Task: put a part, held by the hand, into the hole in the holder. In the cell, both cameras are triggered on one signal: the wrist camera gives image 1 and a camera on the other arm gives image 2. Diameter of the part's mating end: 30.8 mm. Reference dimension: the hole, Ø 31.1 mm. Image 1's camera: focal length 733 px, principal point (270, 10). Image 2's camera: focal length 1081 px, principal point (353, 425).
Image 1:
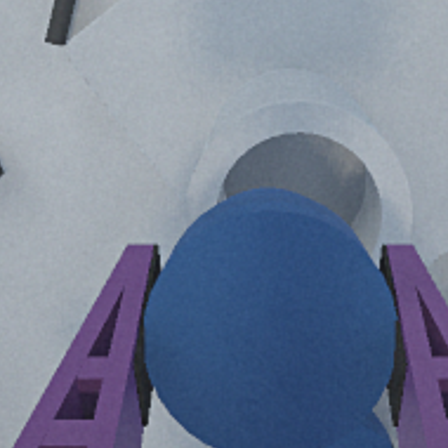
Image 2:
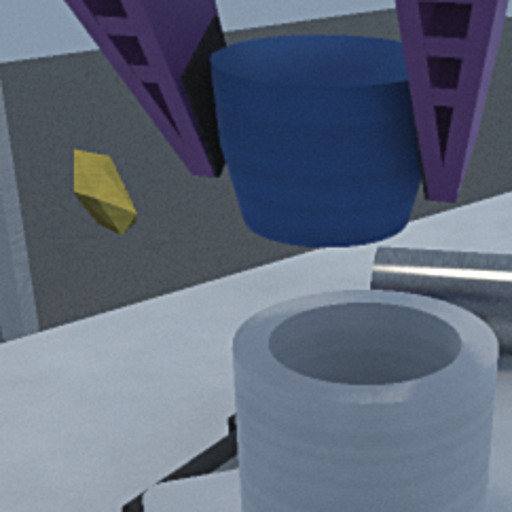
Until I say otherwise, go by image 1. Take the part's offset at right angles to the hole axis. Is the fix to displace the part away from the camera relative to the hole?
No
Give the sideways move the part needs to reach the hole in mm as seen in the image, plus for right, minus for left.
+6 mm
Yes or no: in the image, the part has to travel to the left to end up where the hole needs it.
No
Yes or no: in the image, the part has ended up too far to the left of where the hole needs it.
Yes
